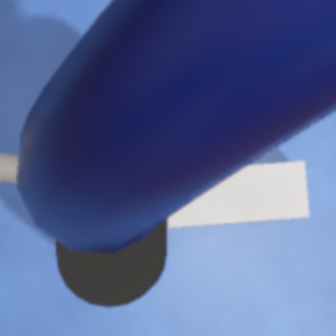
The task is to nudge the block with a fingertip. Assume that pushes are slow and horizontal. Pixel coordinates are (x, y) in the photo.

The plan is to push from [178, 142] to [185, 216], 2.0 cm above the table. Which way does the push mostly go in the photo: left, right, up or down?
down

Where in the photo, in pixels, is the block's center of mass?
[232, 196]

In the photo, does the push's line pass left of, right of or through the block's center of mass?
Left of it

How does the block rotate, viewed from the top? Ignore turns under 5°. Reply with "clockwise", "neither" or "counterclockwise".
counterclockwise
